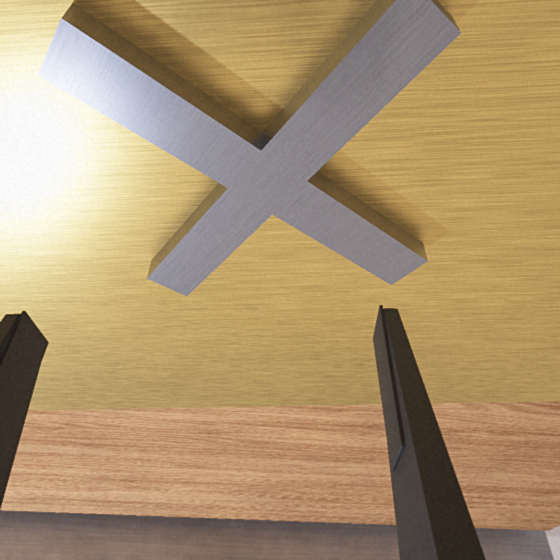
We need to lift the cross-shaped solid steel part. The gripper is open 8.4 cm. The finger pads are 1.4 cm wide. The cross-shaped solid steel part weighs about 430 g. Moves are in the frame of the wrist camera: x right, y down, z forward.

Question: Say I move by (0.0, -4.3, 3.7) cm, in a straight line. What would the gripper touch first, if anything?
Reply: Nothing
